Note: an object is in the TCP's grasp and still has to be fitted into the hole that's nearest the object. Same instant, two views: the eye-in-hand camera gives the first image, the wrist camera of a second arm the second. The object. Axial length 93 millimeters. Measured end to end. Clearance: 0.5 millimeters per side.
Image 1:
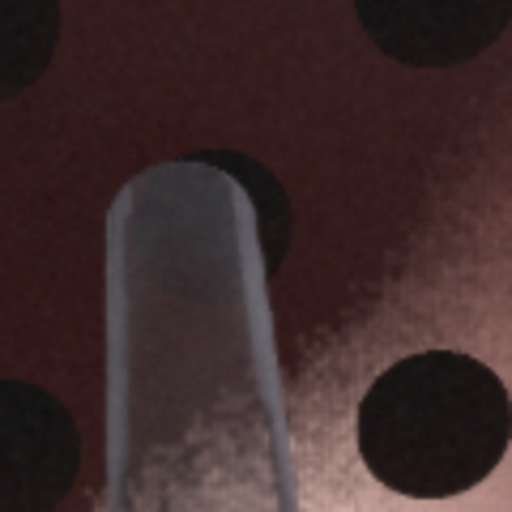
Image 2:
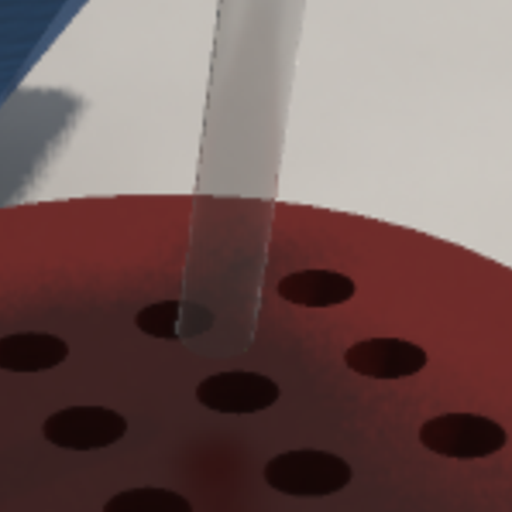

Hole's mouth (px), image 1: (212, 228)
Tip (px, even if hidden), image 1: (180, 228)
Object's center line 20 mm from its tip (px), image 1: (190, 354)
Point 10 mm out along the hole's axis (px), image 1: (223, 263)
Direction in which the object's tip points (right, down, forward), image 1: [0.09, -0.52, 0.85]
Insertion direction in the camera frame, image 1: [0.07, -0.40, 0.91]
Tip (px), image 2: (214, 339)
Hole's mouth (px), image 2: (237, 392)
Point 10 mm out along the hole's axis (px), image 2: (238, 321)
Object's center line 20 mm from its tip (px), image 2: (234, 197)
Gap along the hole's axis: 8.5 mm
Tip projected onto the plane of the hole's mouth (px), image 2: (214, 398)
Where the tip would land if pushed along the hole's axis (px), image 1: (172, 199)
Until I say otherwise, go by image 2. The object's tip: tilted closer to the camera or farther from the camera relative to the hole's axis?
Farther
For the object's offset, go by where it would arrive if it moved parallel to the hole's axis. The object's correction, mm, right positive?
2.9 mm
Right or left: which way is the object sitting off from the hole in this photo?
left
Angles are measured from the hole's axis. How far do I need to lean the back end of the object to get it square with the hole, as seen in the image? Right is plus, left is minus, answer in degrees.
-7°
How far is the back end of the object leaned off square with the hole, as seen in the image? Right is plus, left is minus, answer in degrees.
7°
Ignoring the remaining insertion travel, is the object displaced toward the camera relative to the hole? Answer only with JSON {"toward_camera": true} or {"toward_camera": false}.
{"toward_camera": true}
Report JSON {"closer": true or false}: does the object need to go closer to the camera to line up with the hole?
{"closer": false}
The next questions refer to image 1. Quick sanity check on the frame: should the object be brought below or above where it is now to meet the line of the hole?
Below
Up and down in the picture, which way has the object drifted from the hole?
Up
